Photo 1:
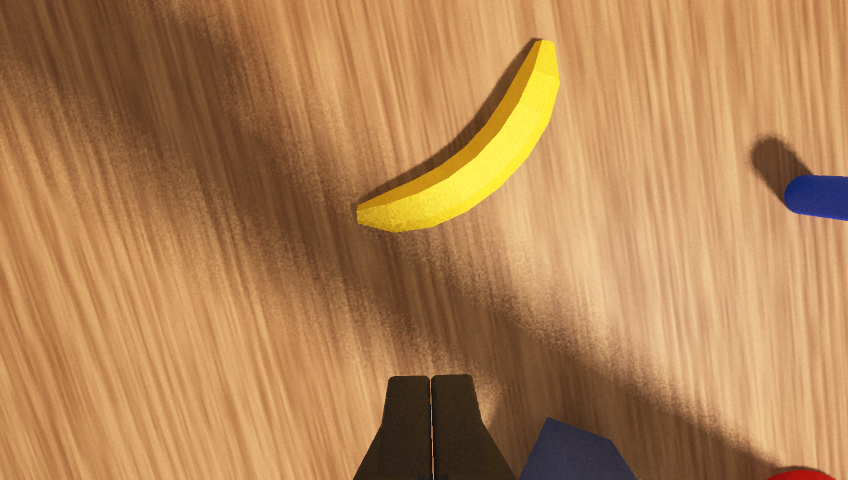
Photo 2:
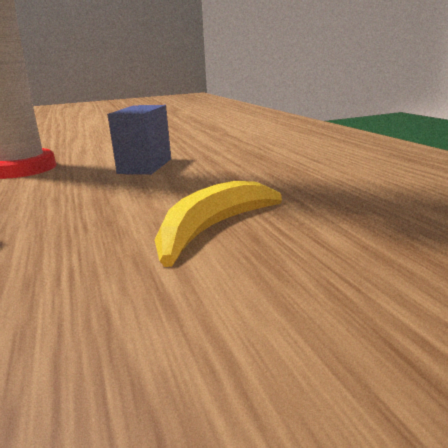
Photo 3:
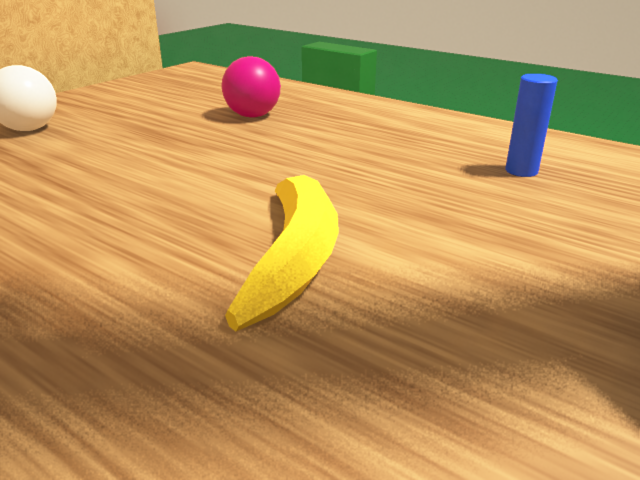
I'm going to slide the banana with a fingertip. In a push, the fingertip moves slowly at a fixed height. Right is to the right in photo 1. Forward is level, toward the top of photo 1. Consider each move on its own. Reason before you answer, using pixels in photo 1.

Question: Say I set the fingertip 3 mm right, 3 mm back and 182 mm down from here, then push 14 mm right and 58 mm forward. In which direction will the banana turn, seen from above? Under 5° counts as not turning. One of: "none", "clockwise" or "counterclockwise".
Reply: Center of mass: (474, 158)
Path: (431, 258) to (456, 161)
Looking along the push, its line passes 10 mm left of the center of mass.
Pushing on the left turns it clockwise.
Answer: clockwise

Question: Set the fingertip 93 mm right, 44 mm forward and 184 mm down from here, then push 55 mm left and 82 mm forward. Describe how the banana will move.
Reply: Center of mass: (474, 158)
Path: (581, 180) to (492, 35)
Looking along the push, its line passes 46 mm right of the center of mass.
Pushing on the right turns it counterclockwise.
Answer: It slides, and turns counterclockwise by about 35° (seen from above).

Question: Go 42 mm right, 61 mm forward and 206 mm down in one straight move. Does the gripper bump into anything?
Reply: Path of the gripper's tip: (430, 398) to (492, 152)
Height above the table: 196 mm to -10 mm
After 181 mm, a finger hits the banana at (487, 170).
Answer: Yes.

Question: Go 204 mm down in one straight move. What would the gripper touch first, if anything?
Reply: Path of the gripper's tip: (430, 398) to (426, 247)
Height above the table: 196 mm to -7 mm
After 196 mm, a finger hits the table at (441, 257).
Answer: The table
